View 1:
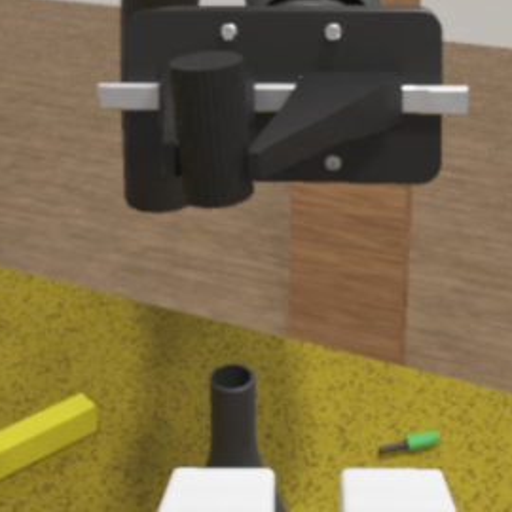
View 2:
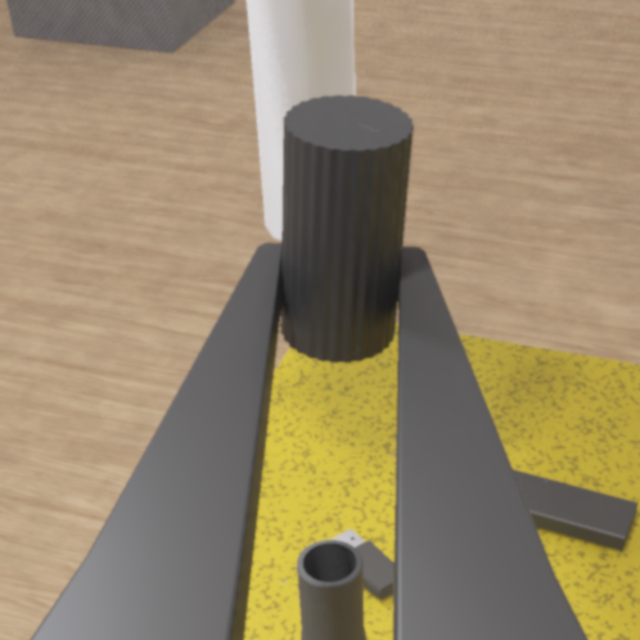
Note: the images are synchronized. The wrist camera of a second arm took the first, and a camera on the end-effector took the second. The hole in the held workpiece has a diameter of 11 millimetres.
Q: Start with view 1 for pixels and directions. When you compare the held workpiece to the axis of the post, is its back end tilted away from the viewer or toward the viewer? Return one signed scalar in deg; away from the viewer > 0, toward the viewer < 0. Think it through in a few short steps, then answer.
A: If it were straight, the held workpiece would be seen about 66° from end-on
It's seen about 67° from end-on
Its back end leans 67 - 66 = 1° away from the viewer, so its lower end points toward the viewer
=> 1
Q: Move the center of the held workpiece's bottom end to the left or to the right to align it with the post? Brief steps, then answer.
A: Lower end at (218, 194), post at (232, 376)
Gap along the axis ≈ 44.9 mm
Pushed straight on, it lands at (221, 375)
Its miss has a component of 11.2 px to the left
Scale that way ≈ 4.4 px/mm
Offset = 11.2 / 4.4 = 2.5 mm
=> Right
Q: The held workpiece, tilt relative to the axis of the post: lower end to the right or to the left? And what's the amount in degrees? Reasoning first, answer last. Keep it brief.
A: Lower end at (218, 194)
20 mm back along its center line: (210, 105)
If it were straight, that would be at (216, 105)
The difference has a component of 6.8 px to the left
At about 4.8 px/mm, that's 6.8 / 4.8 = 1.4 mm
Its back end leans asin(1.4 / 20) = 4° that way, so its lower end points to the right
=> Right, 4°
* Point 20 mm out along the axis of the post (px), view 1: (231, 298)
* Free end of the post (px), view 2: (329, 562)
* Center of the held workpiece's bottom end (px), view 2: (337, 329)
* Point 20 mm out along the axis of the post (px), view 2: (325, 467)
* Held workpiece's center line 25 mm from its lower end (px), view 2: (346, 158)
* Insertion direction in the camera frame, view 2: [0.03, 0.79, 0.61]
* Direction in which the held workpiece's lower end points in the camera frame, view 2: [-0.04, 0.78, 0.62]
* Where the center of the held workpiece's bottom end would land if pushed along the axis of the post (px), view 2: (346, 563)
